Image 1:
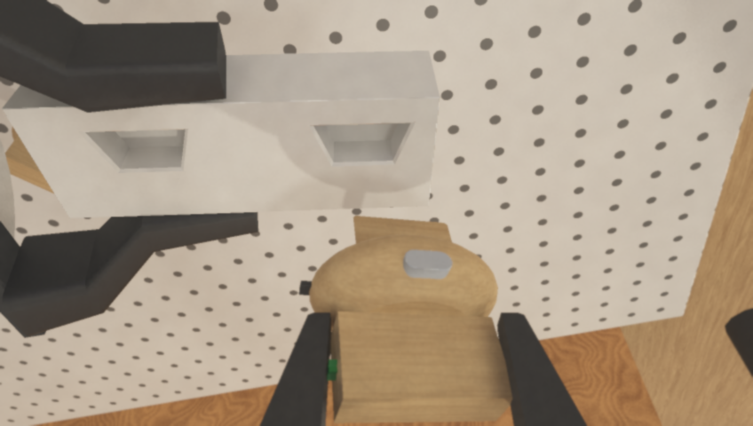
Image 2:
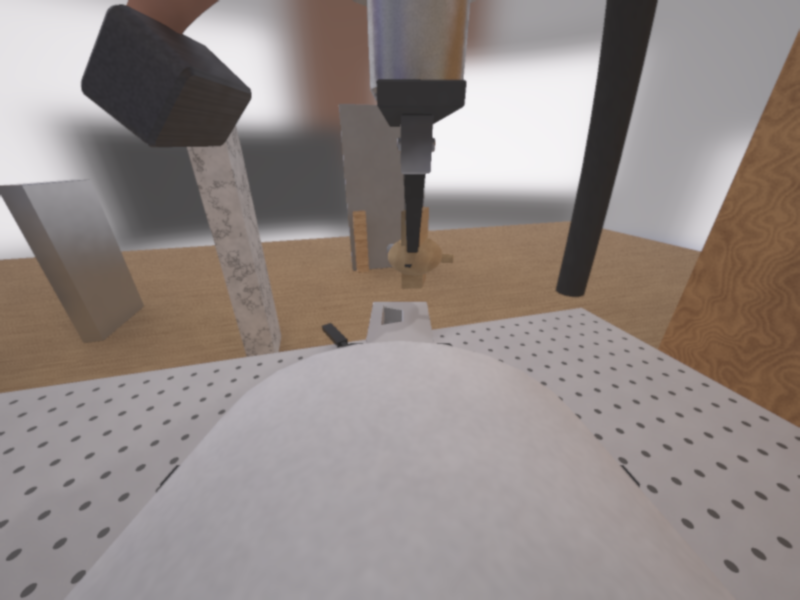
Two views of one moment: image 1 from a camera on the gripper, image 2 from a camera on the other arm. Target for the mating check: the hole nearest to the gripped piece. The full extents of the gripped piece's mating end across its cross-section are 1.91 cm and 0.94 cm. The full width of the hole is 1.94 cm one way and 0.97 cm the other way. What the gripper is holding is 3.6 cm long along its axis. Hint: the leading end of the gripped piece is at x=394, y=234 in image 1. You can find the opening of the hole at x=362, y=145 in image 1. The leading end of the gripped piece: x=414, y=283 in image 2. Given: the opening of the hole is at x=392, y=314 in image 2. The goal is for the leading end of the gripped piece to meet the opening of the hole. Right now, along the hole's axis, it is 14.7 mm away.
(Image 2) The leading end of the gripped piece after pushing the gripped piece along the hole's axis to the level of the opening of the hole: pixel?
x=414, y=309

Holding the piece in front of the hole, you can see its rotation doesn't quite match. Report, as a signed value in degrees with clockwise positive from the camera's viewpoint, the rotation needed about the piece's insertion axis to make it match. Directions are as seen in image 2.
-13 degrees

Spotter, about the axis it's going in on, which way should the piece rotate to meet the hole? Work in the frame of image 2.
Counterclockwise

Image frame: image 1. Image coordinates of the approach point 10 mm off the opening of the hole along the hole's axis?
x=364, y=178

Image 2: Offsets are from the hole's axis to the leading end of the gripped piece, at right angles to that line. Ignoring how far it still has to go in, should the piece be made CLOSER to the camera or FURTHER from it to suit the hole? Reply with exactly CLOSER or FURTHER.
CLOSER

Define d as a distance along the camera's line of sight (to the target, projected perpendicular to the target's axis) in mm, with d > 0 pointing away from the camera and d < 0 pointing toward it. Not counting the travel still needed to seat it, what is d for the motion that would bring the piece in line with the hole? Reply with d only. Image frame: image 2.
-6

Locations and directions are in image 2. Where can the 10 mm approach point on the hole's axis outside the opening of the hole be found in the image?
x=392, y=296

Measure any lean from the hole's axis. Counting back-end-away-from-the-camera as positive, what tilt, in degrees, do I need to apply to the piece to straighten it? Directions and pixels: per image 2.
-3 degrees

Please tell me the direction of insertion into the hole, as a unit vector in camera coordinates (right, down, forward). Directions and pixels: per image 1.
[-0.05, -0.72, 0.69]

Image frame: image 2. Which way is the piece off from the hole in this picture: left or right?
right

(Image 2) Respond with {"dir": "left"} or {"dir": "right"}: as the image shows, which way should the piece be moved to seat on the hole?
{"dir": "left"}

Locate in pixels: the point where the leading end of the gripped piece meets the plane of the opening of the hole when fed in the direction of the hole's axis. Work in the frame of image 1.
x=390, y=184

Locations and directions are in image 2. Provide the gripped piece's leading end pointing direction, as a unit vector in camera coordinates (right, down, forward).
[0.00, 0.93, 0.37]

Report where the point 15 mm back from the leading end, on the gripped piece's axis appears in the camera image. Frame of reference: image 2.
x=415, y=254

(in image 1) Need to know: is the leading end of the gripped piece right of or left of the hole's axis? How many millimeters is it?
right, 5 mm
